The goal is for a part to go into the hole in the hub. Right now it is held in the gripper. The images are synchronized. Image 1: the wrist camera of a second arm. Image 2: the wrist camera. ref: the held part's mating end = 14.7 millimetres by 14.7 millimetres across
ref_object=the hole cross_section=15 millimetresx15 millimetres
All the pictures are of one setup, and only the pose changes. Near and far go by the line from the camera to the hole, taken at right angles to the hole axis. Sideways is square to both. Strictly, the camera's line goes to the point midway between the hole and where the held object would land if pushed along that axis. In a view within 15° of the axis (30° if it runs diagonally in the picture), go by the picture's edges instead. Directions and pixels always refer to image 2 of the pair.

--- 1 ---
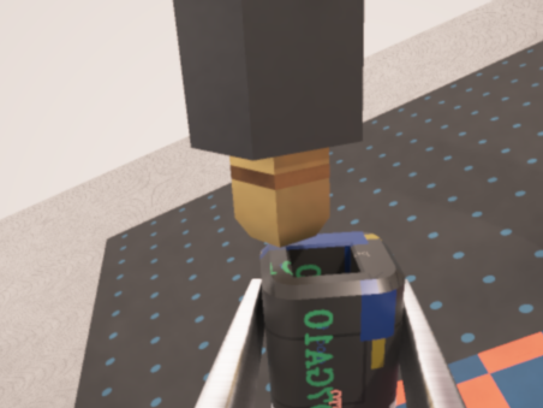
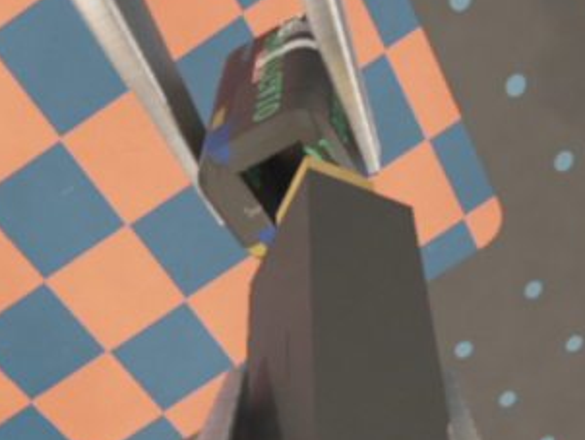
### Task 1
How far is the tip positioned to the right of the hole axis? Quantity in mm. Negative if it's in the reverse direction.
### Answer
8
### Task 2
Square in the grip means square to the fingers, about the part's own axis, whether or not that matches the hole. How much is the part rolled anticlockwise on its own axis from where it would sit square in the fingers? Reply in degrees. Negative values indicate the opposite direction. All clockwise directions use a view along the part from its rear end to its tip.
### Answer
-24

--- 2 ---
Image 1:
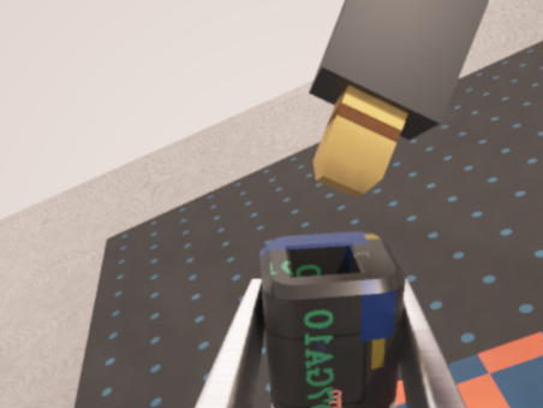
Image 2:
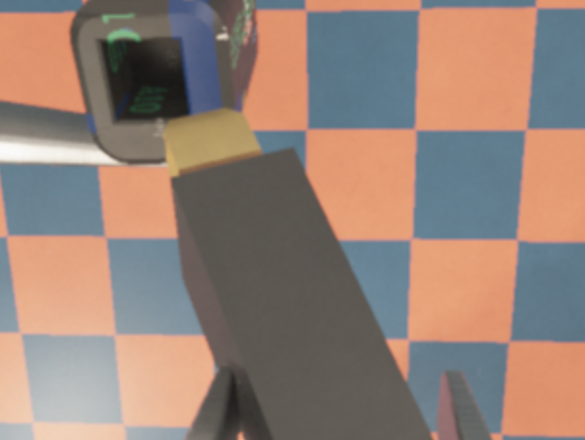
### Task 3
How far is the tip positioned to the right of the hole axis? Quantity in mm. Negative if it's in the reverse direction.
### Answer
12
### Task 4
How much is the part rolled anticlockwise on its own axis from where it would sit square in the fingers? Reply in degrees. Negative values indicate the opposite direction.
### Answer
-5

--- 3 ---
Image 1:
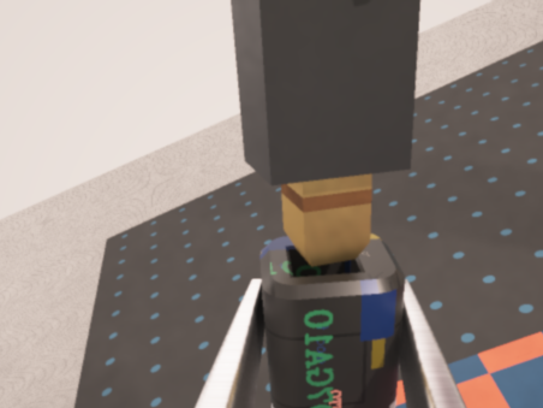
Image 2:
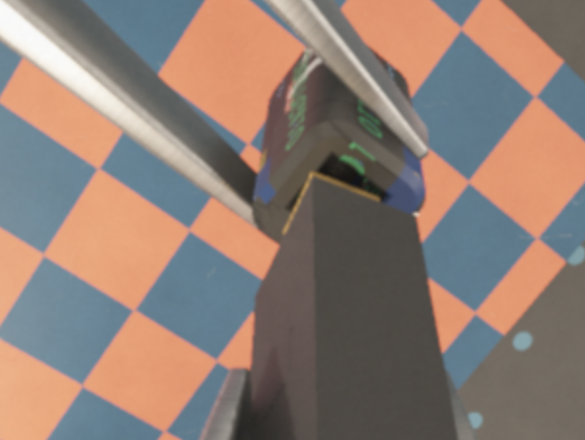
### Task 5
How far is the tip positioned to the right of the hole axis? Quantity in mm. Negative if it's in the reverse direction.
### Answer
-2
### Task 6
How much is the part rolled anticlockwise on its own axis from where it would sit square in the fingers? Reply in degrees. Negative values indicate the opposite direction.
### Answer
-24

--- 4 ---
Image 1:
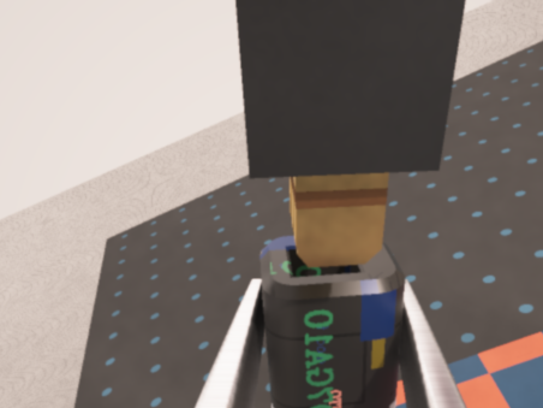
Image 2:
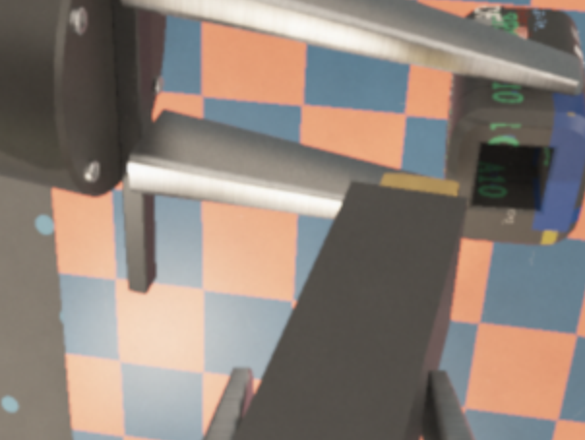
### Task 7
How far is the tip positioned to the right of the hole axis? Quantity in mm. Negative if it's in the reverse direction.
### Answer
-18
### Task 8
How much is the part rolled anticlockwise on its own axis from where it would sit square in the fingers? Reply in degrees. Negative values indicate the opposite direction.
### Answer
0

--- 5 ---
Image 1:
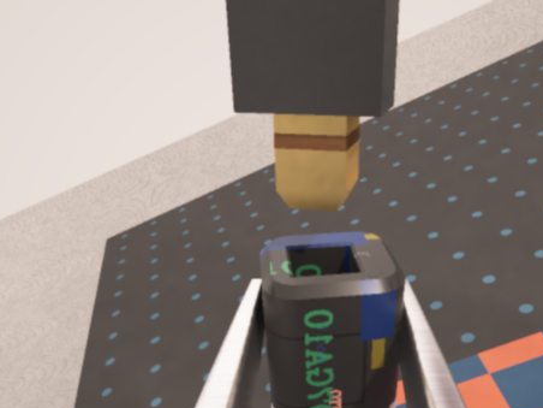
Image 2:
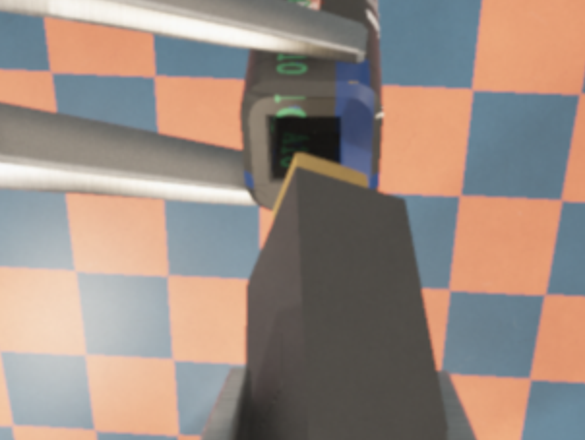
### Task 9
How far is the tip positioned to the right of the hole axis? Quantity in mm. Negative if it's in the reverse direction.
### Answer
3
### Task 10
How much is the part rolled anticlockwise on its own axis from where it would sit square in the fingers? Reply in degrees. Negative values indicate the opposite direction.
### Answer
-21
